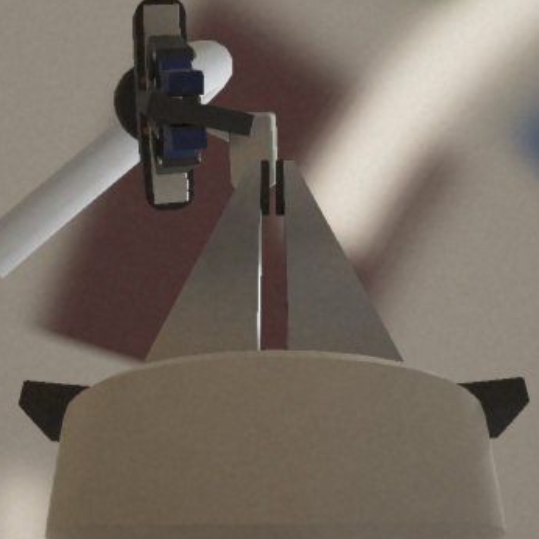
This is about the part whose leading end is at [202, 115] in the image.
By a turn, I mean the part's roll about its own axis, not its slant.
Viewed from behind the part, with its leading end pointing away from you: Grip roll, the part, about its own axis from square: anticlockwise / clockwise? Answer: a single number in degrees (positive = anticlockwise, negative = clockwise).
15

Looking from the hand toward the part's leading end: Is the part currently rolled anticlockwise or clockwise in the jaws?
anticlockwise

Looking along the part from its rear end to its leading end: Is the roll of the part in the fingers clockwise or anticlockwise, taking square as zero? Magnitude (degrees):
anticlockwise, 15°

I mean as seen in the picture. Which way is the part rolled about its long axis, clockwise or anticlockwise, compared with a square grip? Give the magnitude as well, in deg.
clockwise, 15°
